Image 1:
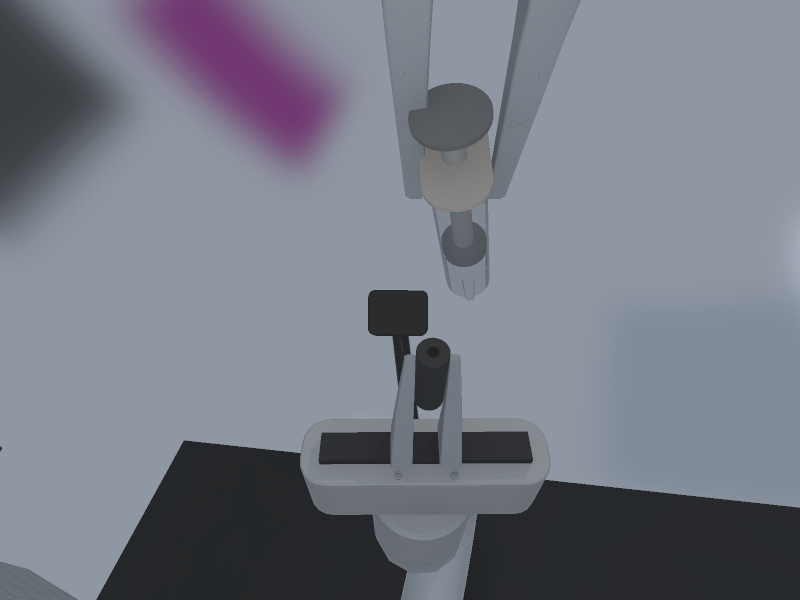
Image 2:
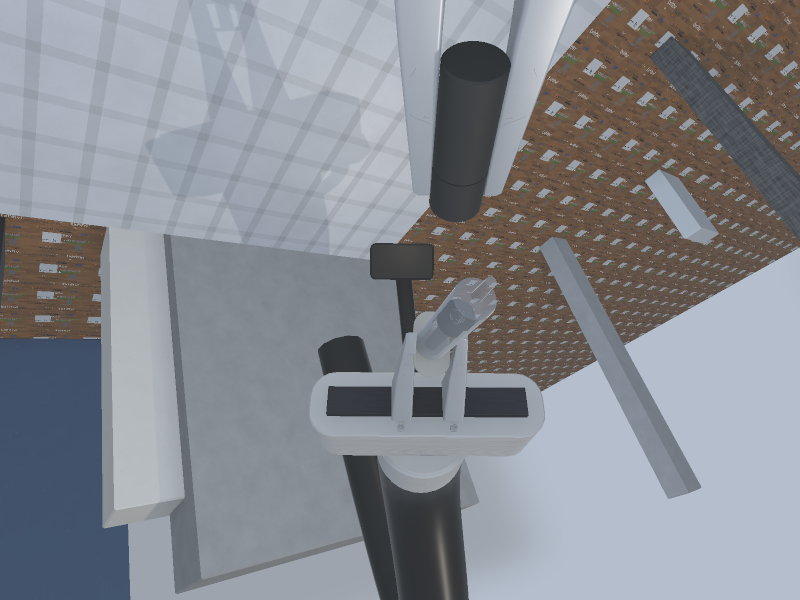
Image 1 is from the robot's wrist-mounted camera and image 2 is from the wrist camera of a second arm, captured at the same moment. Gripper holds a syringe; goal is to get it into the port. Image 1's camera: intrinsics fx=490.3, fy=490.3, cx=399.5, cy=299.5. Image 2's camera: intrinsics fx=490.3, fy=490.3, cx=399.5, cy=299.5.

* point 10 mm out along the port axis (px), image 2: (451, 223)
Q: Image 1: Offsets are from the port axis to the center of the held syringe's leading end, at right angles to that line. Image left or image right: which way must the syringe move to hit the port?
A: Image left
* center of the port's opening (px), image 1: (433, 352)
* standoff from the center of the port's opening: 27.1 mm
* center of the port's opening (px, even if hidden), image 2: (454, 202)
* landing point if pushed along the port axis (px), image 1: (463, 330)
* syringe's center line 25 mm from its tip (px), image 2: (469, 304)
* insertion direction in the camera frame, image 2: [0.00, -0.51, -0.86]
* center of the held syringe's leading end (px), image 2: (491, 281)
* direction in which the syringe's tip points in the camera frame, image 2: [0.18, -0.33, -0.93]
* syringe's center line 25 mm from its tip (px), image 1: (466, 269)
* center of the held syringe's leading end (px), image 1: (469, 296)
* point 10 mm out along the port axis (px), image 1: (434, 340)
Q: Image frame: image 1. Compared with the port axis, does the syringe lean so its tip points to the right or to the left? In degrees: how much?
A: 8° right
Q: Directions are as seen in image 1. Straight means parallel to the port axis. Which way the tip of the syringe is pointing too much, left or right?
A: It points too much to the right.
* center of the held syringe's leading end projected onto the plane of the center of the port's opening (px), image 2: (506, 233)
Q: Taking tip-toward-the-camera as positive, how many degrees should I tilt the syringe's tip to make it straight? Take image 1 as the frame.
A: 13 degrees
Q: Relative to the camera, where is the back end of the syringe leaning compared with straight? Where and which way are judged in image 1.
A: Toward the camera
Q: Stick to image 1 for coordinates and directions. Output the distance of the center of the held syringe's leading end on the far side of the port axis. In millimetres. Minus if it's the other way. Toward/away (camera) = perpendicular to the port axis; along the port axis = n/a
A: 14.4
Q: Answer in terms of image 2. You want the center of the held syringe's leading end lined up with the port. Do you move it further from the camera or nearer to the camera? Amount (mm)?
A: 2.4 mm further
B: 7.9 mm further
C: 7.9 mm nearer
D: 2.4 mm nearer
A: B
